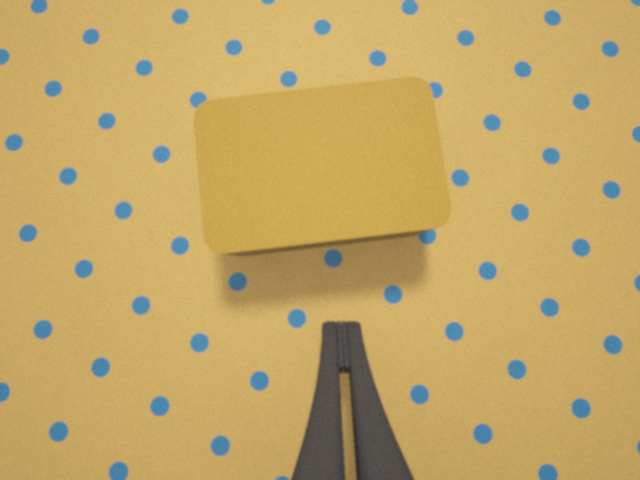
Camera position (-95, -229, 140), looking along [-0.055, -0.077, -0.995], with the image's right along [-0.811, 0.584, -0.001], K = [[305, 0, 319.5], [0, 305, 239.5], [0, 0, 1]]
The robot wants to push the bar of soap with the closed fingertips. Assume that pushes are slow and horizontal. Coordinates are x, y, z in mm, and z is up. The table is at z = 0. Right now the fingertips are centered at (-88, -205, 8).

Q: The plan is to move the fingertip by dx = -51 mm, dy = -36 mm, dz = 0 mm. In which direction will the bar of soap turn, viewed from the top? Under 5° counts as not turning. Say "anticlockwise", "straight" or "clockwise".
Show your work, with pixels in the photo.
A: The push goes from (341, 324) to (386, 189).
In the photo, it goes mostly up.
The center of mass is at (320, 173). Projected to the push's height, it's at (320, 178).
The push's line passes right of the center of mass.
Pushing up, right of the center of mass, turns it counterclockwise.
Answer: anticlockwise

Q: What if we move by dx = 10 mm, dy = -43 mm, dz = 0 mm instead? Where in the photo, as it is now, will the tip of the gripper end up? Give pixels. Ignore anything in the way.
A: (264, 254)

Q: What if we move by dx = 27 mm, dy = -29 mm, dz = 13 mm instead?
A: (242, 309)
